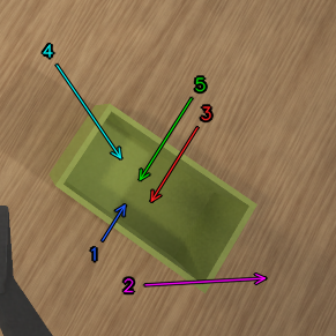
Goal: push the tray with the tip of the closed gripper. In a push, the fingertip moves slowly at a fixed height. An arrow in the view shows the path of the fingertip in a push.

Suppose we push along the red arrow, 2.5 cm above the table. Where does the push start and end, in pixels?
From [197, 127] to [151, 200]

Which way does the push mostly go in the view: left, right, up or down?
down

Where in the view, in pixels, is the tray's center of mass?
[140, 186]

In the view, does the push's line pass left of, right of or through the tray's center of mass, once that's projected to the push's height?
Right of it

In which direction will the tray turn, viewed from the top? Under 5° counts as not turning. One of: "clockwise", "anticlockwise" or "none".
clockwise
